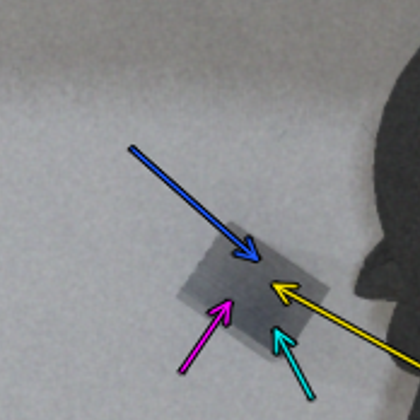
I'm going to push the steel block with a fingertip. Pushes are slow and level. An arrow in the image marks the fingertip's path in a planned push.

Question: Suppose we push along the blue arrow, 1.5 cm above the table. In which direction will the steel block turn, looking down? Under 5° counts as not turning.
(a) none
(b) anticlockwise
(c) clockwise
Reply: c
